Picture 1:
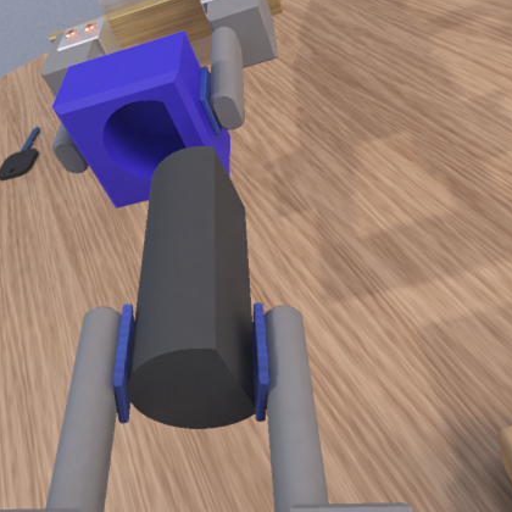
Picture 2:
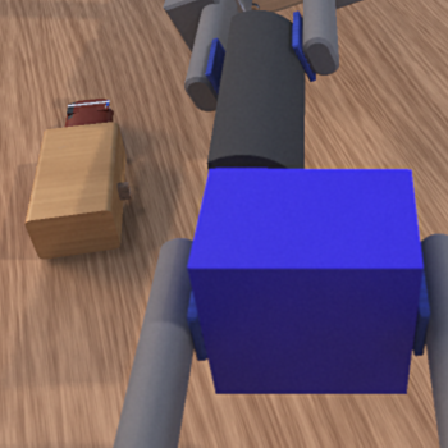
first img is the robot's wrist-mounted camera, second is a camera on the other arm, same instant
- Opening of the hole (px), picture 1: (152, 141)
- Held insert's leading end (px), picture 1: (202, 187)
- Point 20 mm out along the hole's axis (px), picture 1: (144, 188)
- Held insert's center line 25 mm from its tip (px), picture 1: (201, 255)
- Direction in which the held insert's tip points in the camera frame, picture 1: [-0.02, -0.60, 0.80]
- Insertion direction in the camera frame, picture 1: [0.02, -0.62, 0.79]
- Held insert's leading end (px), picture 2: (245, 197)
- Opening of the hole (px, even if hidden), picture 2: (295, 225)
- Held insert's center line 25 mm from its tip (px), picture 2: (252, 125)
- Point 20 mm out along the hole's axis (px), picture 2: (300, 157)
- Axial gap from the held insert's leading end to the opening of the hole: 15 mm
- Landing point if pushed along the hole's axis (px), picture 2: (236, 250)
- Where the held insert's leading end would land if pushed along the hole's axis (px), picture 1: (205, 152)
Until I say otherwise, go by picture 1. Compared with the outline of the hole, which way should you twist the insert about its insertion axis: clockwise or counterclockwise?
Twist it clockwise.
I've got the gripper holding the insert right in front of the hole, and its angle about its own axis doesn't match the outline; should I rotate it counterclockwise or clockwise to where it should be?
Rotate it 2° clockwise.
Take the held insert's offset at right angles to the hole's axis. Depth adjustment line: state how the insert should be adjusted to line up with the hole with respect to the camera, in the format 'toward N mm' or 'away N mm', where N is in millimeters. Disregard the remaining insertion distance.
toward 1 mm
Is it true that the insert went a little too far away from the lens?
Yes
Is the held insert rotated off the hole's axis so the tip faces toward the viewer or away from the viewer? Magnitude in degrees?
1° away
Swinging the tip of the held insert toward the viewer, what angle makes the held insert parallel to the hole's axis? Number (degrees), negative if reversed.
1
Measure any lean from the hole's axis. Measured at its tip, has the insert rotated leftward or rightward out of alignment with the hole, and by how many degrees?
Leftward, 2°
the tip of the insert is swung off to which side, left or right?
left
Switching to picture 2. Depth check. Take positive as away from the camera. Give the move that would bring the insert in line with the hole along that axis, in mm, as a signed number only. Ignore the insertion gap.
-10
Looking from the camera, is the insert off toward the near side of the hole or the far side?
Far side
